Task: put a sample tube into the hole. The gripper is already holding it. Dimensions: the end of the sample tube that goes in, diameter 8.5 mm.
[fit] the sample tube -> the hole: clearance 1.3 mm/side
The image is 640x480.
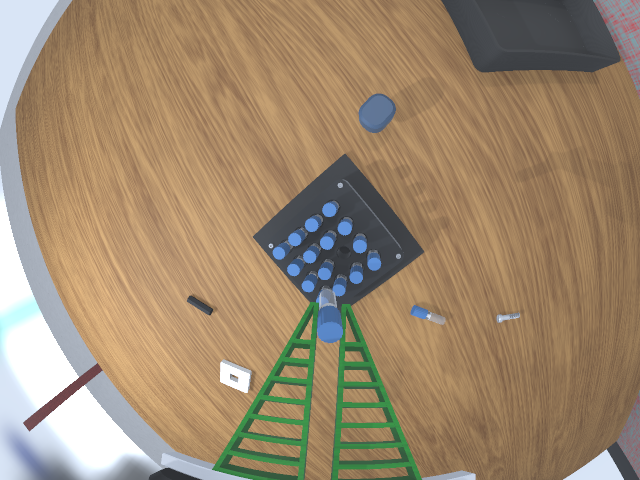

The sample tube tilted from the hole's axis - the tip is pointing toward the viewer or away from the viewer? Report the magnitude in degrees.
away, 4 degrees
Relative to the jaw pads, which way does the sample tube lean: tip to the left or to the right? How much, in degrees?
left, 4 degrees
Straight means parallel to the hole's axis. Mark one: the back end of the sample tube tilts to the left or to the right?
right
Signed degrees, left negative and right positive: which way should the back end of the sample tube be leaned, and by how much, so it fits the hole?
-9°
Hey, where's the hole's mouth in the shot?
(343, 252)
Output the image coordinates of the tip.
(327, 295)
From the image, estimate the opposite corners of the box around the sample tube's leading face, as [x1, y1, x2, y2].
[320, 289, 334, 301]
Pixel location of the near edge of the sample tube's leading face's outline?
(329, 289)
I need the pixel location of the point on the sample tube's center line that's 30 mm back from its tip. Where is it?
(329, 322)
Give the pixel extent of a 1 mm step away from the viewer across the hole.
1.1
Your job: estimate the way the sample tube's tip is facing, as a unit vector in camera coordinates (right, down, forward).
[0.00, -0.20, 0.98]
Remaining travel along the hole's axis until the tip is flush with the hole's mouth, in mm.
Unclear from this far: probably 71 to 94 mm. A closer look would help.
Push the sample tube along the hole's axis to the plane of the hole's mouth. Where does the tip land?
(341, 252)
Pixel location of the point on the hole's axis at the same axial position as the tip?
(331, 295)
